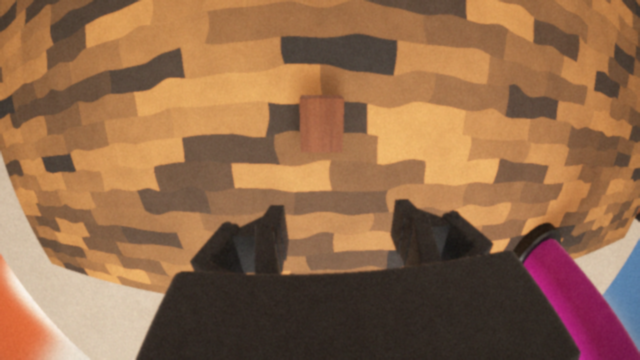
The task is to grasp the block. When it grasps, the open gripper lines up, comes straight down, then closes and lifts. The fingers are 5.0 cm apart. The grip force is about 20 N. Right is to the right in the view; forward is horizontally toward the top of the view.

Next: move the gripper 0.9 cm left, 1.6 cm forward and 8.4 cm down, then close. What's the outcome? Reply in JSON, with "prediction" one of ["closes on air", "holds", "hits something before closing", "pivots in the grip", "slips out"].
{"prediction": "holds"}

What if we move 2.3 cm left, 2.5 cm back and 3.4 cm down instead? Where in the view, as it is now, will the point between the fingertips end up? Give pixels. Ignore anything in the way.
(296, 221)
